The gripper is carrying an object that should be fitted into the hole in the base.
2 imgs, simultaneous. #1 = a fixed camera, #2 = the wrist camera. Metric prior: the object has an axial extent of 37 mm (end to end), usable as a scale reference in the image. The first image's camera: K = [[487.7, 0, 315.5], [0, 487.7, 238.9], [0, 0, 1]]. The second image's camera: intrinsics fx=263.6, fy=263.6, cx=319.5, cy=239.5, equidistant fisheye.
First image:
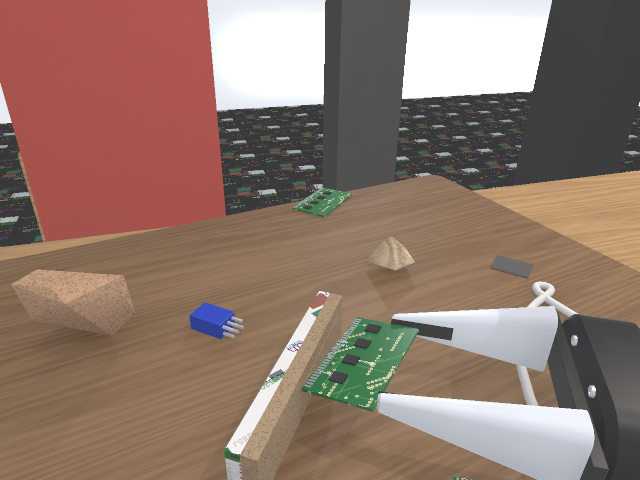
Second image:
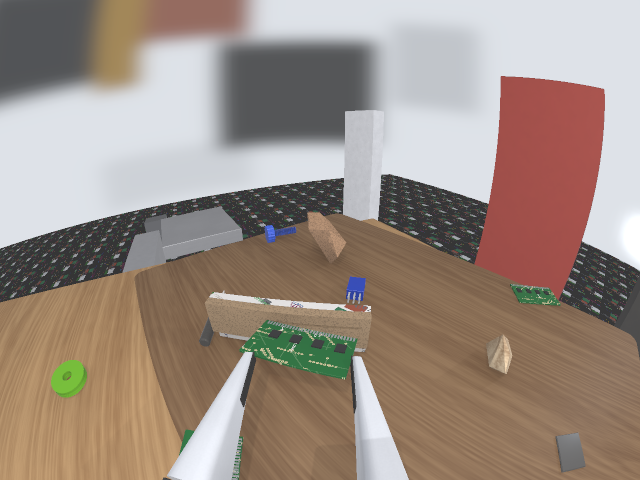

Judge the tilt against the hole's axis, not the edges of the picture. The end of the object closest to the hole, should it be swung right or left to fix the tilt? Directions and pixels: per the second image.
It should be swung left.

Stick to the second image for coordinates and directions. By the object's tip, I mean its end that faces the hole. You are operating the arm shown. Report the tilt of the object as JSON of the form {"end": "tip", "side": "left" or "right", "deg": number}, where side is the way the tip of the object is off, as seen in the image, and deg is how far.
{"end": "tip", "side": "right", "deg": 11.5}

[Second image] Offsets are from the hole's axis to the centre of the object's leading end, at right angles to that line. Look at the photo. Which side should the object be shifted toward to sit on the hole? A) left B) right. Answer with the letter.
B

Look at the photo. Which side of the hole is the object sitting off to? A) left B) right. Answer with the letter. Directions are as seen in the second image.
A

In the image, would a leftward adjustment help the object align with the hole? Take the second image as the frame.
No

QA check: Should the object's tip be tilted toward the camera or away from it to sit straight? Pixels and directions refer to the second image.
The tip should be tilted 7.6° toward the camera.
